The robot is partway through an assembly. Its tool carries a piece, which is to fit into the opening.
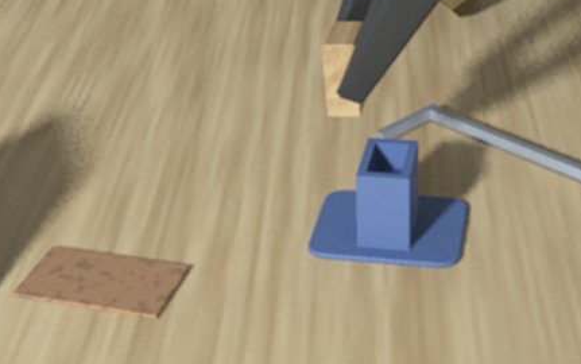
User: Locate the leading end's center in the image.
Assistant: [349, 104]
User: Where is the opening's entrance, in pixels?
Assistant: [387, 157]
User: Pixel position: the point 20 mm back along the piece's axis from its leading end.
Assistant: [344, 46]
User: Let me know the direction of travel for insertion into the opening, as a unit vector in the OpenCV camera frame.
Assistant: [0.05, 0.89, 0.46]
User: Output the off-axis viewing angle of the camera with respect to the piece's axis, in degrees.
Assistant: 64 degrees
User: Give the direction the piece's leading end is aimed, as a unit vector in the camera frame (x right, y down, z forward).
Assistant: [0.10, 0.88, 0.46]
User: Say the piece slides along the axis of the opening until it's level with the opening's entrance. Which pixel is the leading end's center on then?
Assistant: [350, 142]
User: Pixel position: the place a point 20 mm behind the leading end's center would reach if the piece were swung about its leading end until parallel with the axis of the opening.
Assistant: [347, 46]
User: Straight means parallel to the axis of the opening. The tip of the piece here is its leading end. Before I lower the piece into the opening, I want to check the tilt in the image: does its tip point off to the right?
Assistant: Yes
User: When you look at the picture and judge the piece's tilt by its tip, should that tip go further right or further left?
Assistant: The tip should go further left.
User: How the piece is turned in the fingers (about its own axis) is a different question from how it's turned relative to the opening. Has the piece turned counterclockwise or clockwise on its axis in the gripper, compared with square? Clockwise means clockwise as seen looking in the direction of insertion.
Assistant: Clockwise
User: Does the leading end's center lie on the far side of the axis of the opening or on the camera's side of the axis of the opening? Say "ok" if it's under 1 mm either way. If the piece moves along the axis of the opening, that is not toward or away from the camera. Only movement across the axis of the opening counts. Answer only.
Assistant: Far side
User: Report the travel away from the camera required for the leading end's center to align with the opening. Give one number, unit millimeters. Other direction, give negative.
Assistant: -10.4
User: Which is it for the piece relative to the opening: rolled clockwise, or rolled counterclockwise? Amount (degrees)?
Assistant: 0 degrees
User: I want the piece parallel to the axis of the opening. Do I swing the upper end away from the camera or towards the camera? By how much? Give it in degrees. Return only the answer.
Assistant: 0 degrees
